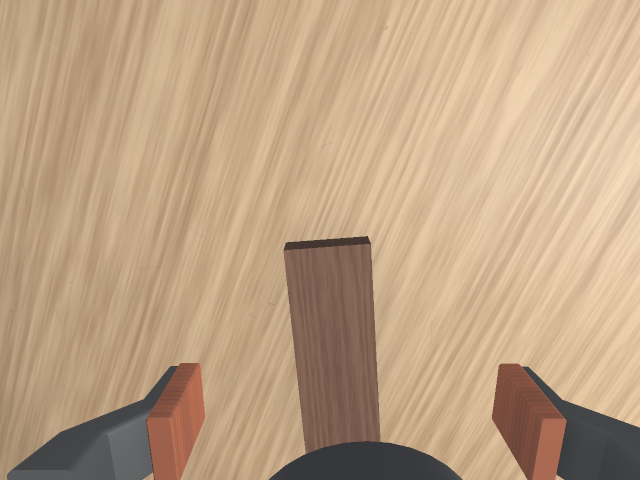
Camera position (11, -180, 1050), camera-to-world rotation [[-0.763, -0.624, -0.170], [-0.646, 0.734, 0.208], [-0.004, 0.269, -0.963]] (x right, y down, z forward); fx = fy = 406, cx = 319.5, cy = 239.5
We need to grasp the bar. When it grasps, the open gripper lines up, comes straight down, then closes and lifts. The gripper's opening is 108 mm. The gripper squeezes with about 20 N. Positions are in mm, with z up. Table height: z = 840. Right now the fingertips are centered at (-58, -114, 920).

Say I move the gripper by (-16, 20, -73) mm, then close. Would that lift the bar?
Yes

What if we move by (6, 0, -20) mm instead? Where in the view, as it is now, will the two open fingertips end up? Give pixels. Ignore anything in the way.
(205, 354) and (465, 354)

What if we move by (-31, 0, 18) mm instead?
(262, 476) and (580, 477)

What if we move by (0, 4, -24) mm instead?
(213, 362) and (463, 363)

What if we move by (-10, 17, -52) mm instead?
(229, 359) and (441, 359)
